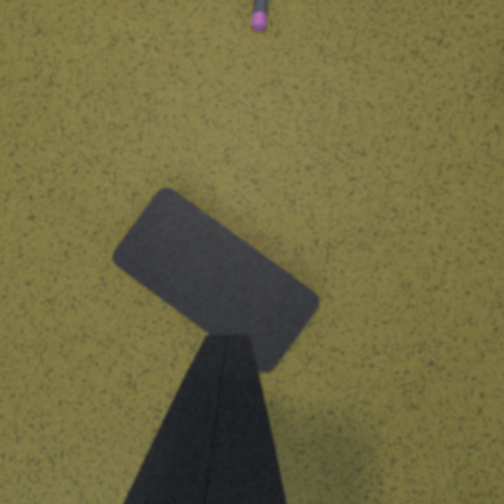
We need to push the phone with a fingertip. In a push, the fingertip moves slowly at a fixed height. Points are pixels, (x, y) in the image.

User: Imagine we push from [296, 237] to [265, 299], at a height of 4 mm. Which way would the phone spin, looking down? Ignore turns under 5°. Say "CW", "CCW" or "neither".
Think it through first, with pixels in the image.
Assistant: In the image, it goes mostly down.
The center of mass is at [216, 278].
The push's line passes right of the center of mass.
Pushing down, right of the center of mass, turns it clockwise.
Answer: CW
